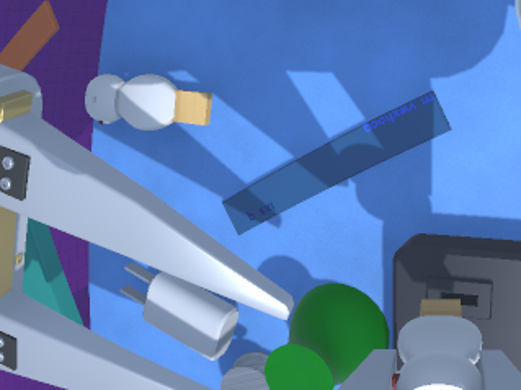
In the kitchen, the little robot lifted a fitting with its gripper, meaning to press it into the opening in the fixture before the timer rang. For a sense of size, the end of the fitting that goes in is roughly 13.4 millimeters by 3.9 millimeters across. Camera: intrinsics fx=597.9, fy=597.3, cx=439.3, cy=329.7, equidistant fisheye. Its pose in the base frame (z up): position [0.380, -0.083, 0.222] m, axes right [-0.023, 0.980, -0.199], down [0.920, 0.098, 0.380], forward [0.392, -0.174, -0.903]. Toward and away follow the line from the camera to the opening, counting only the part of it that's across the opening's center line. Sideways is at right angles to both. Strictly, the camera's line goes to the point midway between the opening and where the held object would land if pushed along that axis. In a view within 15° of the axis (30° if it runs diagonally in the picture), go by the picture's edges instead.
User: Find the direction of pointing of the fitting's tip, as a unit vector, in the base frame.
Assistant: [0.00, -0.19, -0.98]
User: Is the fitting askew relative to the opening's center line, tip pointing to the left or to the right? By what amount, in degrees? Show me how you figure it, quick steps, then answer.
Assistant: Tip at [440, 304]
50 mm back along its center line: [439, 369]
If it were straight, that would be at [404, 367]
The difference has a component of 31.9 px to the right
At about 3.71 px/mm, that's 31.9 / 3.71 = 8.6 mm
Its rear end leans asin(8.6 / 50) = 10° that way, so its tip points to the left
Answer: Left, 10 degrees
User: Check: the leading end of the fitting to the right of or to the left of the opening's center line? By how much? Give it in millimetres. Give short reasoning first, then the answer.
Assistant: Tip at [440, 304], opening at [458, 299]
Gap along the axis ≈ 9.0 mm
Pushed straight in, it lands at [445, 295]
Its miss has a component of 13.1 px to the left
Scale that way ≈ 2.79 px/mm
Offset = 13.1 / 2.79 = 4.7 mm
Answer: Left, 4.7 mm
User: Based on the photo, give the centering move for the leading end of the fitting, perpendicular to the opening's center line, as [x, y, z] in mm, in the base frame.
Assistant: [0.9, 4.8, 0.0]
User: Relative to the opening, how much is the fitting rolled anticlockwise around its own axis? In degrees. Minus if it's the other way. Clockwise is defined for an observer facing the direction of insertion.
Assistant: +1
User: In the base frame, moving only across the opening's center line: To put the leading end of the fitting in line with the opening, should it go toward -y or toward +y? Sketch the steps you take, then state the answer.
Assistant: Move to the right ≈ 4.7 mm, along [0.42, 0.91, 0.00]
Move further from the camera ≈ -1.2 mm, along [0.91, -0.42, 0.00]
y: 4.7 × 0.91 + -1.2 × -0.42 = 4.8 mm
Answer: +y
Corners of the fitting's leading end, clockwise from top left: [422, 299], [459, 299], [459, 309], [422, 309]
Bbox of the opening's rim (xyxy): [439, 291, 478, 306]
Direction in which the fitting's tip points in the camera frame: [0.01, -0.39, 0.92]
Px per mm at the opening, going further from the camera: 2.6
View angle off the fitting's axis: 21 degrees
